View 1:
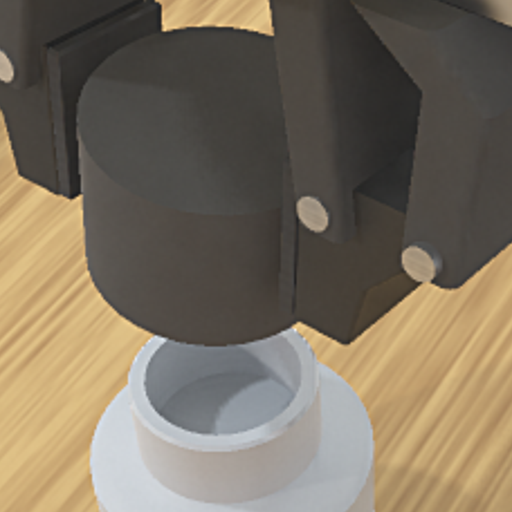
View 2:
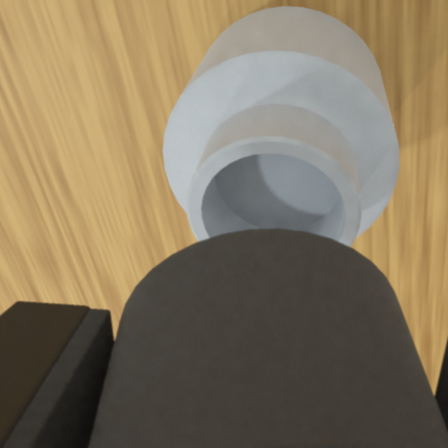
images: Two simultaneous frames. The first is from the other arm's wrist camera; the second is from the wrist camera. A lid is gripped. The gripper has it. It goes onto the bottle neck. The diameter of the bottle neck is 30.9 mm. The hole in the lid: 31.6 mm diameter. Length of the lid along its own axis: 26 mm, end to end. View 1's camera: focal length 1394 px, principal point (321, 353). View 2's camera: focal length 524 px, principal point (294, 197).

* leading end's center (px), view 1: (212, 250)
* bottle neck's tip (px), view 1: (223, 374)
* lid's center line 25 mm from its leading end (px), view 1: (217, 121)
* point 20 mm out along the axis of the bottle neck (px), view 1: (211, 285)
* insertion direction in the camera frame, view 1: [0.03, 0.69, 0.73]
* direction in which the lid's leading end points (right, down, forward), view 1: [-0.09, 0.62, 0.78]
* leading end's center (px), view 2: (263, 339)
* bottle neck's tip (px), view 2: (273, 217)
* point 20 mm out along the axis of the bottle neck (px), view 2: (261, 297)
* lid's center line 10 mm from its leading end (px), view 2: (267, 406)
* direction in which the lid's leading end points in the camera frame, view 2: [-0.10, -0.54, 0.84]
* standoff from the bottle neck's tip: 28 mm
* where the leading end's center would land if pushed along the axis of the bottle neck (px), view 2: (279, 217)
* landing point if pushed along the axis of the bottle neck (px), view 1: (228, 377)
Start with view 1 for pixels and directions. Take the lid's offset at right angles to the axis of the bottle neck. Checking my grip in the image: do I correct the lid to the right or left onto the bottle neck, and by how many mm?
Left, 1 mm
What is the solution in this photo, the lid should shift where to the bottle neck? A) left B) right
A
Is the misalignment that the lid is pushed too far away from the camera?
No
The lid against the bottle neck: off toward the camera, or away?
toward the camera
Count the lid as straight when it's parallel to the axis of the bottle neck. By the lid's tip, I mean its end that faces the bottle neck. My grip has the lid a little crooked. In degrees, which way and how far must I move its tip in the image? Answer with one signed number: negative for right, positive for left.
-6°
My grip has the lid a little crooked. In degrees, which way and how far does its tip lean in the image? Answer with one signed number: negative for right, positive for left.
6°
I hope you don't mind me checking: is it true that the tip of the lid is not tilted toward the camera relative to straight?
Yes
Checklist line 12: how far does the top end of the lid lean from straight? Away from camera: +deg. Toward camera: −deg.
-6°
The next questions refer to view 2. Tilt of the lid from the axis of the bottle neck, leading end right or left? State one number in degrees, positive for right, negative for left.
-8
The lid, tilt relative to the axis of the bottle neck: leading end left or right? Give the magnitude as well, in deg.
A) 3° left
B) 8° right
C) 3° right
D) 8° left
D
